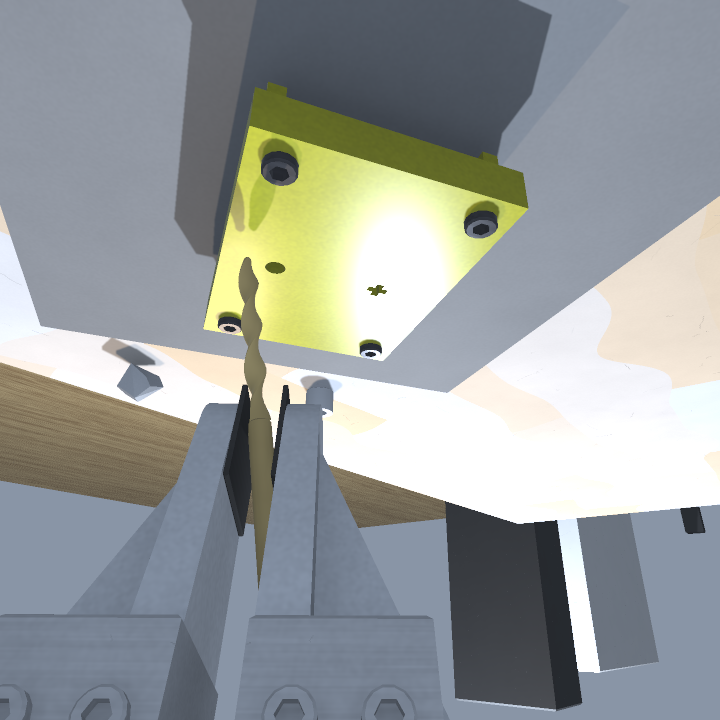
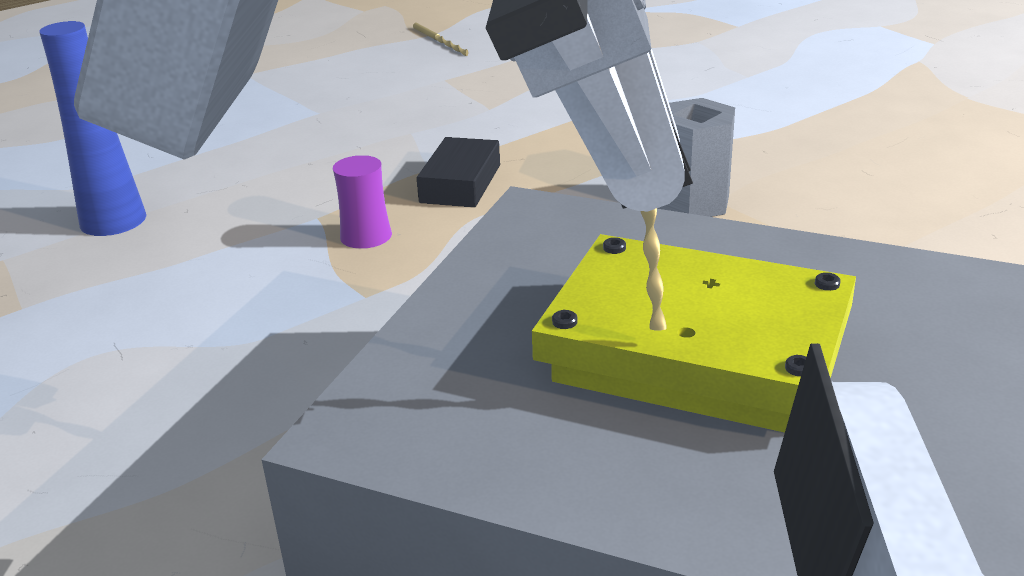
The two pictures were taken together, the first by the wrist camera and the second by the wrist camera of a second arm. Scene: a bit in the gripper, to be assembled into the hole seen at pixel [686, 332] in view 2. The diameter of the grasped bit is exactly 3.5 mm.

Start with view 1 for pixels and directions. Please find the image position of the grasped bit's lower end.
(247, 263)

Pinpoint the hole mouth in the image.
(275, 267)

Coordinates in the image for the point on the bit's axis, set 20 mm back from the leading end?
(254, 359)

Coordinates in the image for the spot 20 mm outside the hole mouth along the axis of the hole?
(265, 363)

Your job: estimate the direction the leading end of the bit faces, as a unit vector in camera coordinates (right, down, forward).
[-0.16, -0.85, 0.51]

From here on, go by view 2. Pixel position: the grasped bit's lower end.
(658, 328)

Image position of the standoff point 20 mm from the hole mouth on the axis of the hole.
(690, 250)

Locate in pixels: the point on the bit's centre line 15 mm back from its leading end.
(652, 261)

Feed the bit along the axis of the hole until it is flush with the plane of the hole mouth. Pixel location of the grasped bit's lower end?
(657, 343)

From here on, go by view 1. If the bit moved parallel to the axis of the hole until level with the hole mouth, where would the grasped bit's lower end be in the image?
(249, 247)

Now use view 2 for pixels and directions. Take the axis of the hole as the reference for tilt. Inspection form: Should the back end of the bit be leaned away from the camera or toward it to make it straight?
The back end should be leaned 10° toward the camera.

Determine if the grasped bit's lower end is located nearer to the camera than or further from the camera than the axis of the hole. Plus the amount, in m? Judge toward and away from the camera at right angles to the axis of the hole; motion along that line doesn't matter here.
Nearer, 0.0044 m

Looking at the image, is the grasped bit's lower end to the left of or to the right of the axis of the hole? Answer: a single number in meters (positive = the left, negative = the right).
0.0059

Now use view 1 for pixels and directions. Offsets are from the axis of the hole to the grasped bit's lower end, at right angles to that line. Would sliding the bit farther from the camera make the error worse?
No

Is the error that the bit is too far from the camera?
No
